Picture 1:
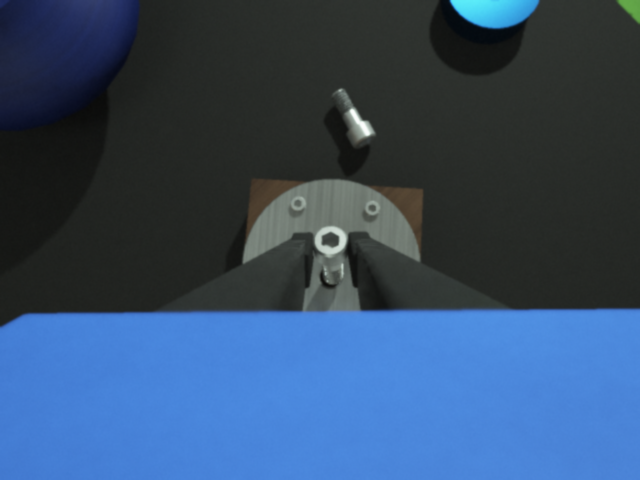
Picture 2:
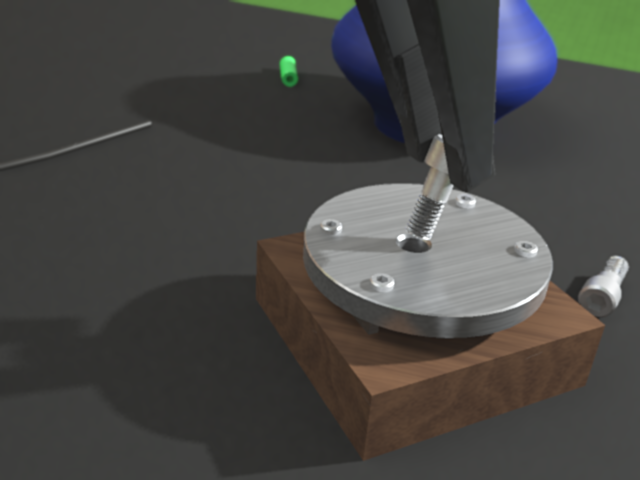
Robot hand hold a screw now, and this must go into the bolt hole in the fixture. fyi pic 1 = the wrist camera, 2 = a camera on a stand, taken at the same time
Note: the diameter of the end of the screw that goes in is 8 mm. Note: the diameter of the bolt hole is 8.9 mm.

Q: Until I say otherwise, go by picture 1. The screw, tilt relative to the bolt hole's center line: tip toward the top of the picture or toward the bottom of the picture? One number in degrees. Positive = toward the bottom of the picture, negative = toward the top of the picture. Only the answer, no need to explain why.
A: 20
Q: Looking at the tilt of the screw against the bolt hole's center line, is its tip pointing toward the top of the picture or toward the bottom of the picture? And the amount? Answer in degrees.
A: Down, 20°
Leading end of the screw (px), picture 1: (333, 275)
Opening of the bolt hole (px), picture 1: (330, 276)
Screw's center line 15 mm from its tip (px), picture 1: (331, 258)
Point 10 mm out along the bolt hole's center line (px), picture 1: (330, 273)
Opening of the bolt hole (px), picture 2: (414, 243)
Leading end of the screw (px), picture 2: (417, 234)
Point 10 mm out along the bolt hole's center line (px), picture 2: (418, 213)
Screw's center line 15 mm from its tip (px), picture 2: (437, 186)
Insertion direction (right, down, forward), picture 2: [-0.06, 0.85, 0.52]
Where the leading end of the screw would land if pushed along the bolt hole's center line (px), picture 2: (416, 245)
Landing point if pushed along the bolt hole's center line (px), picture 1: (333, 276)
